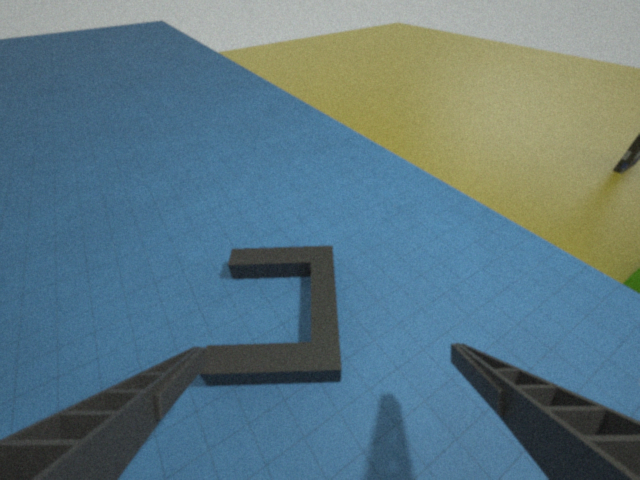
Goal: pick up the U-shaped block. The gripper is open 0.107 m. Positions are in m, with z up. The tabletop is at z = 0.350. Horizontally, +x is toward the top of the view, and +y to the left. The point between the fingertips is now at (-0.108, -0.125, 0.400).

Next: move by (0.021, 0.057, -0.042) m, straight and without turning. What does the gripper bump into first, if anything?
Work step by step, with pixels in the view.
Path of the gripper's tip: (327, 354) to (230, 353)
Height above the table: 0.050 m to 0.008 m
After 0.060 m, a finger hits the U-shaped block at (341, 364).
Answer: The U-shaped block

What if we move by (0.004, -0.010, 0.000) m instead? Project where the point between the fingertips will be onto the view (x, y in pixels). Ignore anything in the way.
(348, 345)

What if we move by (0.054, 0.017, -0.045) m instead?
(301, 307)
